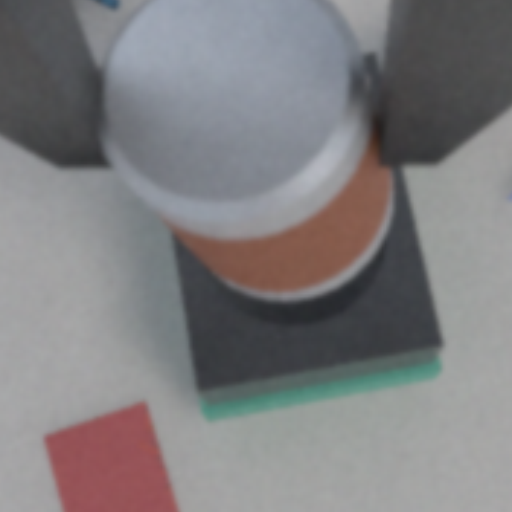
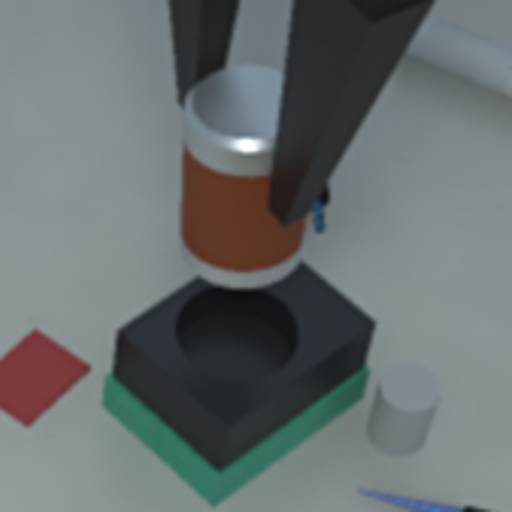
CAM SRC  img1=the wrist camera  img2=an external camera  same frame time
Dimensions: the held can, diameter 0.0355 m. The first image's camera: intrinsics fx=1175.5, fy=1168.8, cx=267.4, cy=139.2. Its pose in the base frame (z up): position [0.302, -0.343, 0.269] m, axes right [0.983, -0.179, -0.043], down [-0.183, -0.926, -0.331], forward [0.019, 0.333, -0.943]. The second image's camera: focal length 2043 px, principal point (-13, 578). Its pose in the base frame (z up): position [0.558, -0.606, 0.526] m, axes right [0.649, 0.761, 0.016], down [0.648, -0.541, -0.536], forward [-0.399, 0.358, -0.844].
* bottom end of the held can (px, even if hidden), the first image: (288, 198)
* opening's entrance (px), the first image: (292, 232)
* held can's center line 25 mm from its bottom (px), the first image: (263, 152)
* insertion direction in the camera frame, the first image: [0.04, 0.33, 0.94]
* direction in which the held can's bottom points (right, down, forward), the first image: [0.17, 0.32, 0.93]
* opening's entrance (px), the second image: (237, 331)
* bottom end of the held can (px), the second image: (241, 250)
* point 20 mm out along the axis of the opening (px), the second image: (245, 288)
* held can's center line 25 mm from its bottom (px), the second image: (245, 183)
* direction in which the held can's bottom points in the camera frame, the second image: [0.05, 0.62, 0.78]
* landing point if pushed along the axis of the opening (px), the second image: (225, 337)
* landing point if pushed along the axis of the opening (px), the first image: (294, 254)

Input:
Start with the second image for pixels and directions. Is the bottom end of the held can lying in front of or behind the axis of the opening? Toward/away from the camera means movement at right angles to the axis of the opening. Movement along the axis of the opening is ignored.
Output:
in front

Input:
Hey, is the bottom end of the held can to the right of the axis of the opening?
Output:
no

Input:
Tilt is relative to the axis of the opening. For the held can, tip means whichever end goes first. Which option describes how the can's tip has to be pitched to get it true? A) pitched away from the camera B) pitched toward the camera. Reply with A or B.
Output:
A

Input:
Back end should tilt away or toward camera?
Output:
toward
